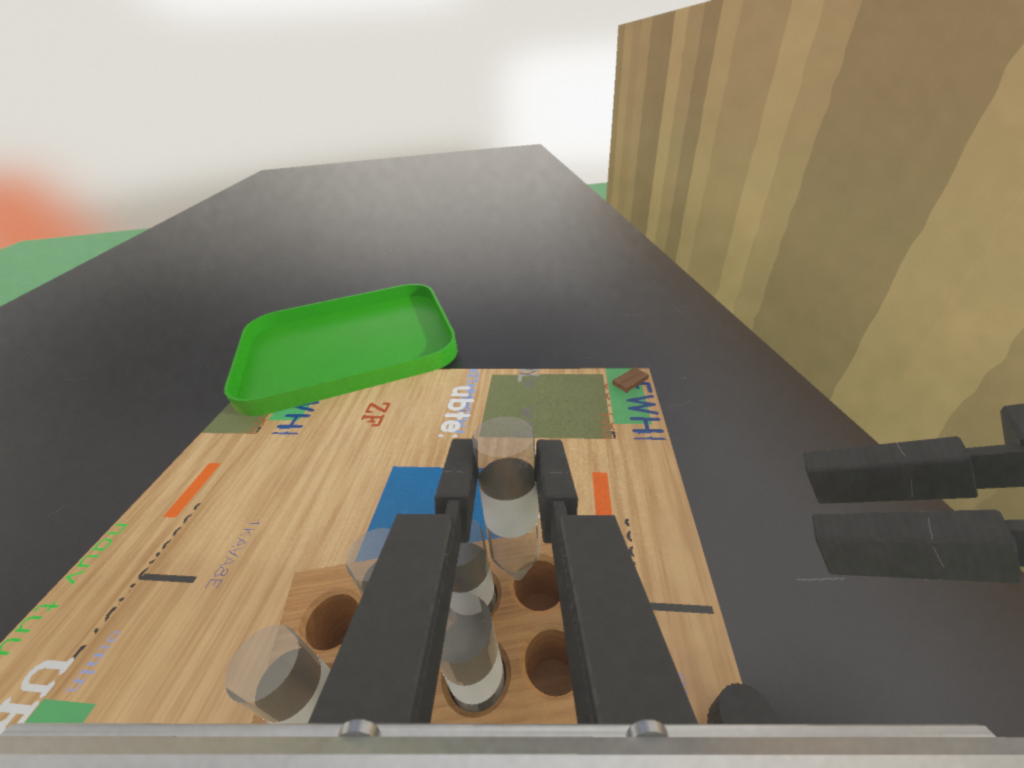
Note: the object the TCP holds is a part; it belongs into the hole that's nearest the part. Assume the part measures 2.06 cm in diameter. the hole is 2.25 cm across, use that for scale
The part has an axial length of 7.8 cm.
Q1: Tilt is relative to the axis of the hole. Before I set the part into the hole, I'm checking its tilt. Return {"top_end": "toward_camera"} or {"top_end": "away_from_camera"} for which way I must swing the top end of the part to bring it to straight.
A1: {"top_end": "toward_camera"}

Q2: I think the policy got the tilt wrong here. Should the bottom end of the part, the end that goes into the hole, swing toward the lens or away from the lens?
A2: away

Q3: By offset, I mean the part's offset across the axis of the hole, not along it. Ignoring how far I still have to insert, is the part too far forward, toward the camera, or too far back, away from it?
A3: It's too far back.

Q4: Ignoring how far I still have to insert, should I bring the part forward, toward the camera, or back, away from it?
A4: I should bring it forward.

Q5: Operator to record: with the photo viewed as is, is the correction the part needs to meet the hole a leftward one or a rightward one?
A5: Rightward

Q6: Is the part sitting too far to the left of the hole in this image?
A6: Yes
